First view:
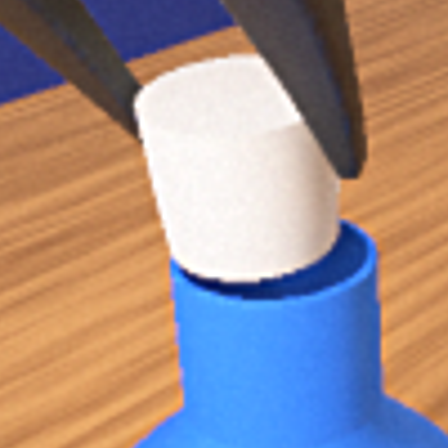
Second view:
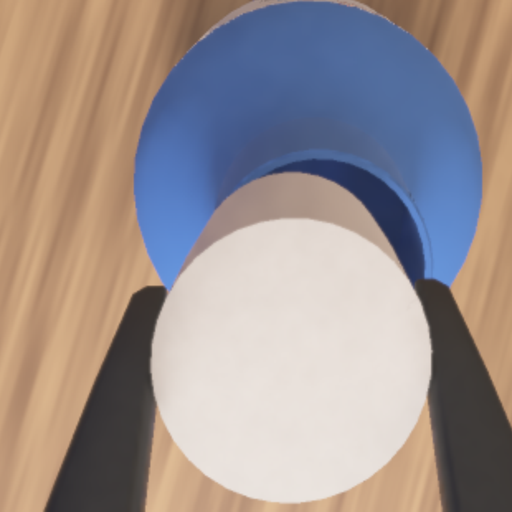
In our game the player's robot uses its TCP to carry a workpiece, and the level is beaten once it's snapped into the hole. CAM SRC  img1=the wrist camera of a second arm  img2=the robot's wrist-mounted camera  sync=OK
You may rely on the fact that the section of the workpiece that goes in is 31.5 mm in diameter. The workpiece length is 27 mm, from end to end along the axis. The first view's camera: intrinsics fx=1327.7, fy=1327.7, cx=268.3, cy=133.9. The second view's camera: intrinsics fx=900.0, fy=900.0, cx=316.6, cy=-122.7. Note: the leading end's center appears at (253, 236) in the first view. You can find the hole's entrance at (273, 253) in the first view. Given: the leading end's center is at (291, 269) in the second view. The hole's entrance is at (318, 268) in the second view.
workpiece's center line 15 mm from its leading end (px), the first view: (244, 157)
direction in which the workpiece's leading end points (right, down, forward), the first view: [0.09, 0.91, 0.41]
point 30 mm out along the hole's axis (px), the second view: (327, 357)
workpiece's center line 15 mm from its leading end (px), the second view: (291, 315)
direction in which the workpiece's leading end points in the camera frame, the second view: [-0.03, 0.03, 1.00]
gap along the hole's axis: 2 mm
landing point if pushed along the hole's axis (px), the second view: (291, 264)
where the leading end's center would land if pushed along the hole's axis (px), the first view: (254, 247)
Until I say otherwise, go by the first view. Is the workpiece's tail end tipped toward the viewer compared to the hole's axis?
yes
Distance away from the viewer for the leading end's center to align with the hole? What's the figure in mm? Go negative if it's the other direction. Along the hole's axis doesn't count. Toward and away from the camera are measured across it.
-3
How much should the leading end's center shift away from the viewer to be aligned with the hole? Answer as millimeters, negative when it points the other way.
-3
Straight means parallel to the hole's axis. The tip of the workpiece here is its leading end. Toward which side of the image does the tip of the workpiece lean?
Right
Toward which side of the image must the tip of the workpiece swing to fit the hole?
Left
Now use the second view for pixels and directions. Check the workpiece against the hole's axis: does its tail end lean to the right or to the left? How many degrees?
0°
